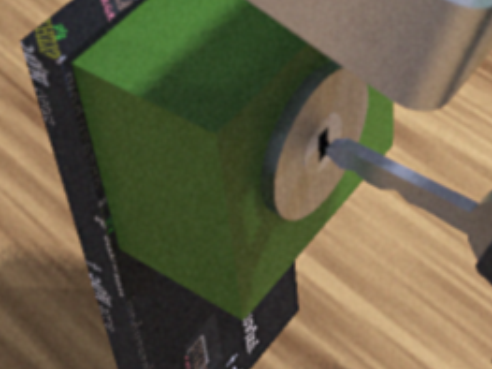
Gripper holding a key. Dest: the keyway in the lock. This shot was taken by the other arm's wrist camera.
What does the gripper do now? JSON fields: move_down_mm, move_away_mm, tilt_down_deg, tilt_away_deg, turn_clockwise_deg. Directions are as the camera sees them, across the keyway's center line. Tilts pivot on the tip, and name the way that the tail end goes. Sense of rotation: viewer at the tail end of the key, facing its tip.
{"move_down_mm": 0.2, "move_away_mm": 0.0, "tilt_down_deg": -1, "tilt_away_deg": 1, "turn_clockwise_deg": 0}
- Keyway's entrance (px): (323, 144)
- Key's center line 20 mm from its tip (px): (425, 194)
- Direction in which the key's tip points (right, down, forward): [-0.78, -0.39, 0.48]
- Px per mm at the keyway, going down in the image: 5.5
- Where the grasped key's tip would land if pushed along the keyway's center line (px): (323, 143)
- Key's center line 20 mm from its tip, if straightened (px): (427, 192)
